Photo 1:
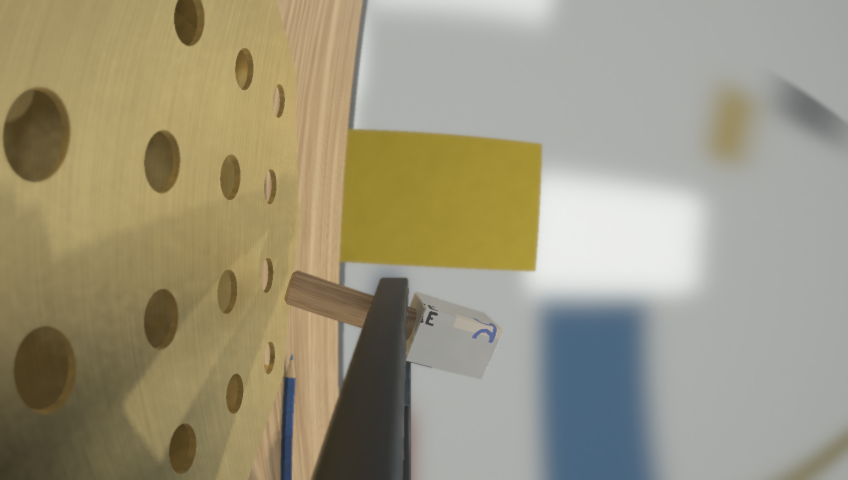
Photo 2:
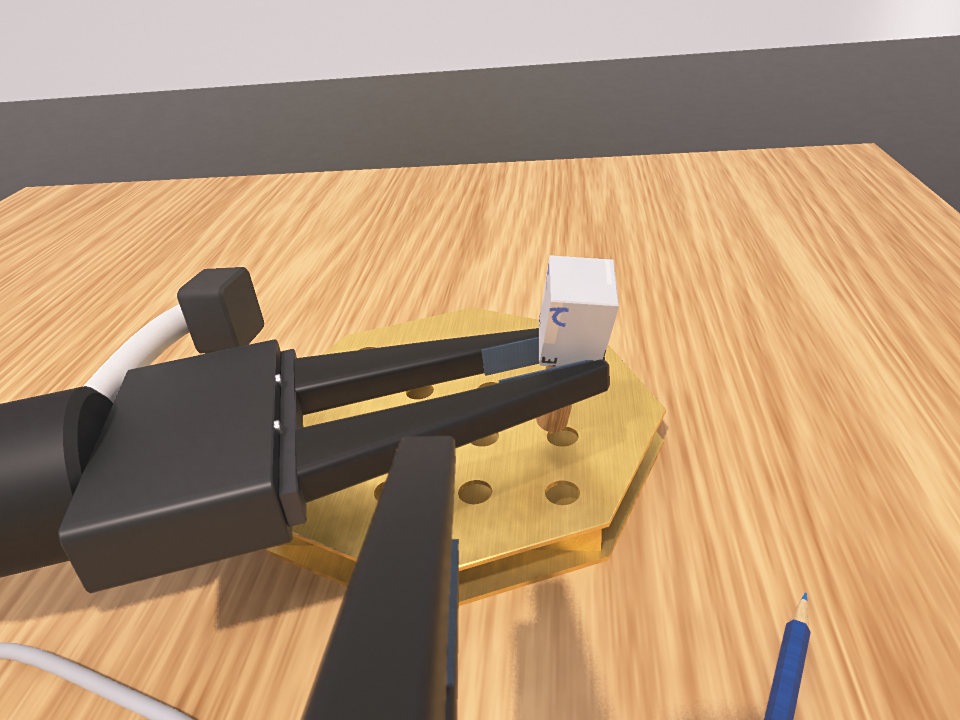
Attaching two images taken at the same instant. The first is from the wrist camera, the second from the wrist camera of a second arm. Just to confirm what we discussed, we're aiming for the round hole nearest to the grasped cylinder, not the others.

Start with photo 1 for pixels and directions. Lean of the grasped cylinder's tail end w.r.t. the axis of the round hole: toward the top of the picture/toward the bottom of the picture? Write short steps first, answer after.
Tip at [289, 286]
50 mm back along its center line: [406, 323]
If it were straight, that would be at [415, 294]
The difference has a component of 31.1 px toward the bottom of the picture
At about 2.5 px/mm, that's 31.1 / 2.5 = 12.4 mm
Its tail end leans asin(12.4 / 50) = 14° that way, so its tip points toward the top of the picture
Answer: Down
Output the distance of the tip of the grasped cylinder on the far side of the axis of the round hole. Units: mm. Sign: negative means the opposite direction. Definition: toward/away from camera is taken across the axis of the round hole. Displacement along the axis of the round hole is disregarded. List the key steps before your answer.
Photo 1: tip at [289, 286], round hole at [267, 275]
Photo 2: tip at [551, 420], round hole at [562, 436]
Let g be the gap along the axis, d the offset away from photo 1's camera, and s the offset downward in photo 1
s ≈ 3.6 mm
In photo 1 it looks 8.9 mm out along the axis: 0.93 g + 0.36 d = 8.9
In photo 2 it looks -4.7 mm across the axis (right is positive): 0.98 d - 0.21 s = -4.7
Solving: g = 11.1 mm, d = -4.0 mm
Answer: -4.0
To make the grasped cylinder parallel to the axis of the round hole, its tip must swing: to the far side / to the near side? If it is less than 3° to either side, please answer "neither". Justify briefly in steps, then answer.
If it were straight, the grasped cylinder would be seen about 72° from end-on
It's seen about 85° from end-on
Its tail end leans 85 - 72 = 13° to the far side, so its tip points to the near side
Answer: Far side
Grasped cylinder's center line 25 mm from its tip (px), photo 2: [559, 386]
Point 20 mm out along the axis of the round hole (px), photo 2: [561, 400]
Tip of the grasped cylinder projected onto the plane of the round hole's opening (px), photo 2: [552, 440]
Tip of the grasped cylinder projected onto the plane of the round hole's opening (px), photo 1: [263, 283]
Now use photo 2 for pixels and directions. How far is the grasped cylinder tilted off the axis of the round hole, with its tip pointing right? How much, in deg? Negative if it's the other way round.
-9
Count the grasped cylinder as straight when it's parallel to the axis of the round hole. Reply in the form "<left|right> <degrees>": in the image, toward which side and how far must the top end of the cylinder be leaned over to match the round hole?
left 9
